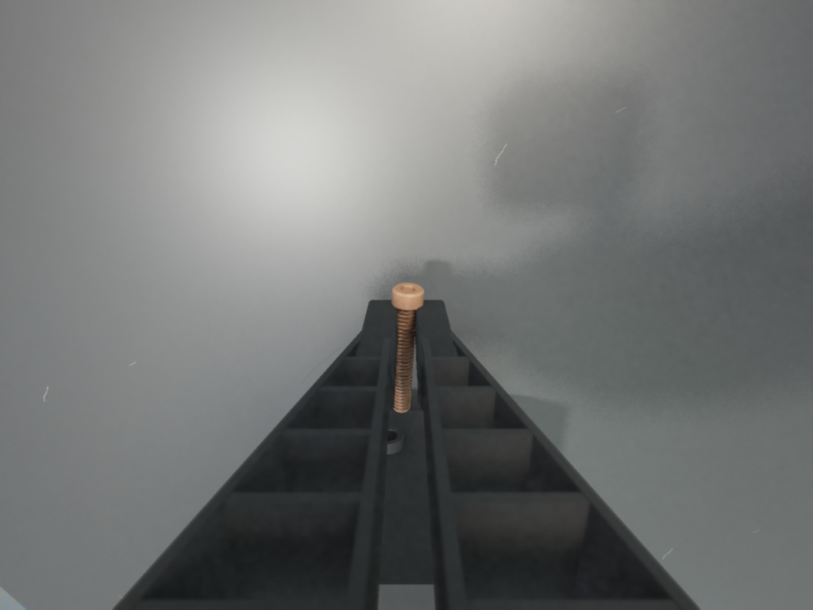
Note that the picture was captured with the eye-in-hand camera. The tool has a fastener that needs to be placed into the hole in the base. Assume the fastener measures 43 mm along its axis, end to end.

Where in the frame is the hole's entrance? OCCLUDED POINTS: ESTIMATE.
(389, 434)
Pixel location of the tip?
(401, 407)
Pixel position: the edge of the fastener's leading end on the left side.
(392, 407)
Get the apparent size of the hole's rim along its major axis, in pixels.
19 px
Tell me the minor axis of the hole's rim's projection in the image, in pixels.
12 px
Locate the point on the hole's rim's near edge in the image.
(389, 440)
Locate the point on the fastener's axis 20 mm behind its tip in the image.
(404, 356)
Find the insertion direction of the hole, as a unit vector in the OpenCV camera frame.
[0.00, 0.94, 0.33]
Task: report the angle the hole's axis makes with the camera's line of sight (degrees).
54°
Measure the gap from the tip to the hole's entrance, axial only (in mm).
10.9 mm
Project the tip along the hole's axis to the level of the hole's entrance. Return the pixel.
(401, 434)
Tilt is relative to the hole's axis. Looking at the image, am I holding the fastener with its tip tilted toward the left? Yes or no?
Yes
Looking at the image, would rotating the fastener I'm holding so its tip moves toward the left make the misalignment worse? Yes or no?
Yes
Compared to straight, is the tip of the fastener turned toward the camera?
No
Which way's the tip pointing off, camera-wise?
Away from the camera.
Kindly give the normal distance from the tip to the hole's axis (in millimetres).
4.2 mm
